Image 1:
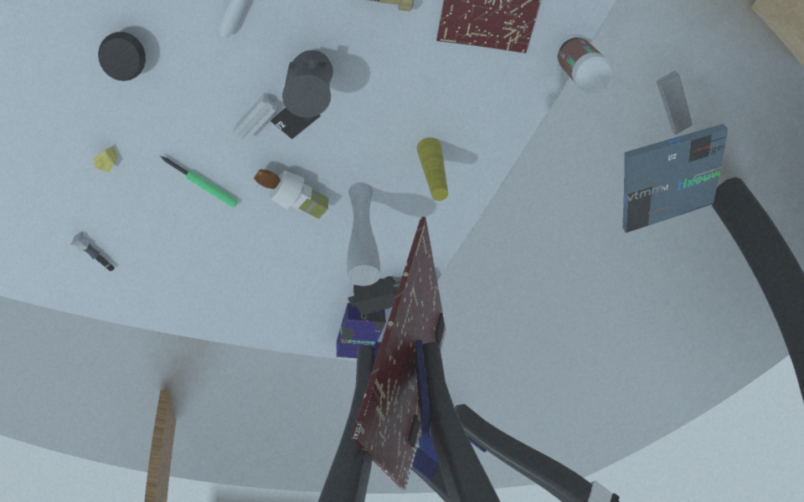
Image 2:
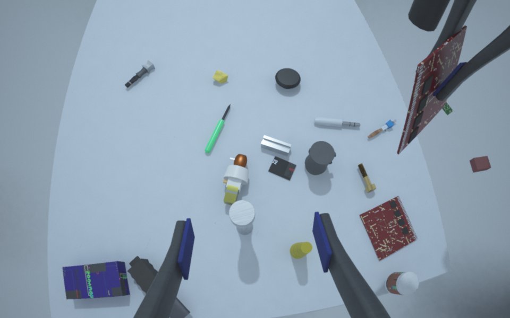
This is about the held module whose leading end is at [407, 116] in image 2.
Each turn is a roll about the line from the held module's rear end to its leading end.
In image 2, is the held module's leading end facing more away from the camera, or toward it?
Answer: Toward

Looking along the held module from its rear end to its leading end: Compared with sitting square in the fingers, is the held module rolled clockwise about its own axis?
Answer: Yes
